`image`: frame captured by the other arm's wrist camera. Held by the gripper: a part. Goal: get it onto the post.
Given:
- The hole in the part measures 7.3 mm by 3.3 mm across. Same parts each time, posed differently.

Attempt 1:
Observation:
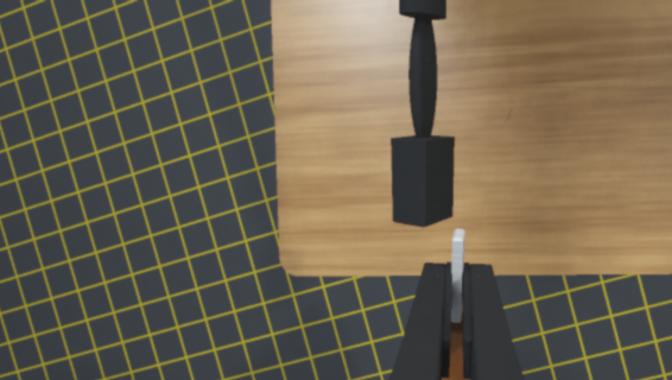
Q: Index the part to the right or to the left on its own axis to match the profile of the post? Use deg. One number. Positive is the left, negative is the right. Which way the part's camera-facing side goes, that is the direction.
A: -26
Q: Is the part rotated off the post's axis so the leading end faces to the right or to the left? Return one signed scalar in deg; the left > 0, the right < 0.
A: 0
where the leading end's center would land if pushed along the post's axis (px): (423, 230)
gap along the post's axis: 3.0 mm

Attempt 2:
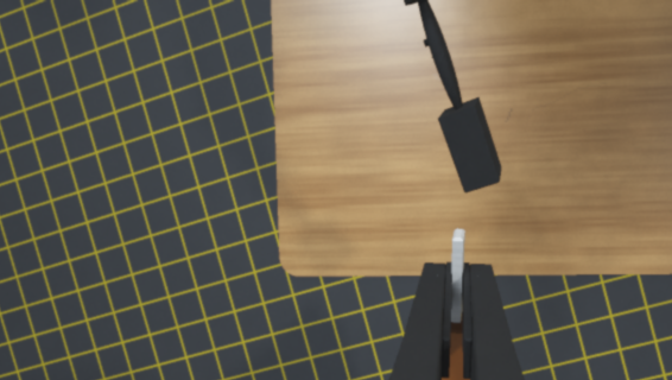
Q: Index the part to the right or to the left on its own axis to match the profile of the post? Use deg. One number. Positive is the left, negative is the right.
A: -2
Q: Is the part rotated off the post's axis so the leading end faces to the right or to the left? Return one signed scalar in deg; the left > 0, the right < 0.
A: -21
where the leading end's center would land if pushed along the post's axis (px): (482, 211)
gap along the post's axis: 9.0 mm

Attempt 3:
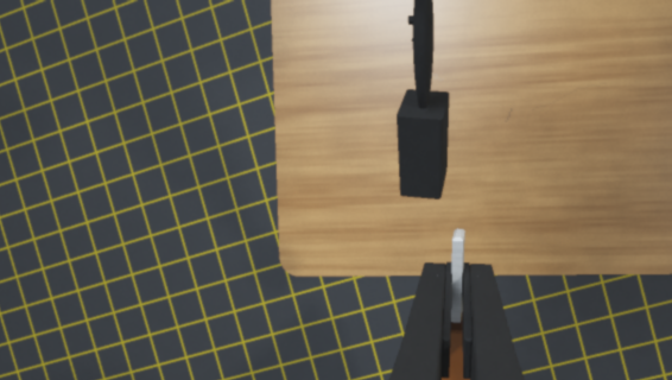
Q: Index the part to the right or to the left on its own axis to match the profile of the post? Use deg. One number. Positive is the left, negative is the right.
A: -1
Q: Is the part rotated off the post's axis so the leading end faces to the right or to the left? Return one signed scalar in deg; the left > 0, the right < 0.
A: 1
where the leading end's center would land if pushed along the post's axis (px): (424, 229)
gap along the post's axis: 12.6 mm

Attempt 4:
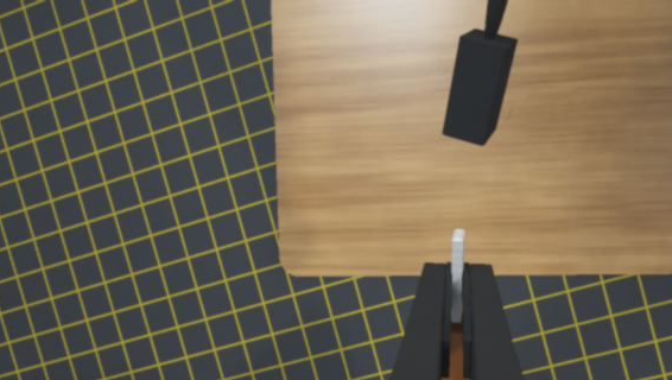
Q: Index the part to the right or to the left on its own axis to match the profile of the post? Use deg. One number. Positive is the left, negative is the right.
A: -10
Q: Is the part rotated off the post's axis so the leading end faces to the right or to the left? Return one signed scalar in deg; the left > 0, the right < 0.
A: 10
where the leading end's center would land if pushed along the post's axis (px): (466, 233)
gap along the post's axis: 25.5 mm

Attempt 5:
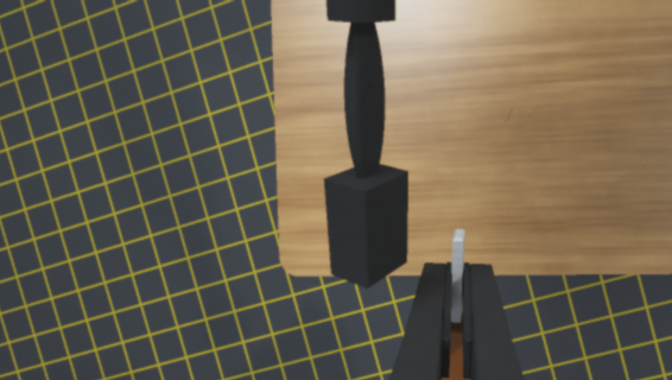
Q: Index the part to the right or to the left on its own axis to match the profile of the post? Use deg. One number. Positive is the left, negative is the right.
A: -26
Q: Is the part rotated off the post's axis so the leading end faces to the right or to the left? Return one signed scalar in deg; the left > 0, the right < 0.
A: 2
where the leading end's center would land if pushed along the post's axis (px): (371, 280)
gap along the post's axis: 3.0 mm

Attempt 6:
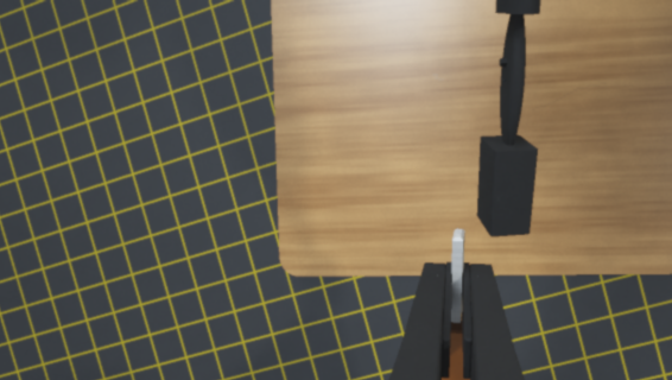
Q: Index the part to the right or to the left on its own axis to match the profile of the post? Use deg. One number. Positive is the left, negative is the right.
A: 16
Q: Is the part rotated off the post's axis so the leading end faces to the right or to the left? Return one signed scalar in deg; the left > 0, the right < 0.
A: 0
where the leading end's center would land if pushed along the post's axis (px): (501, 237)
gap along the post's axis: 3.5 mm
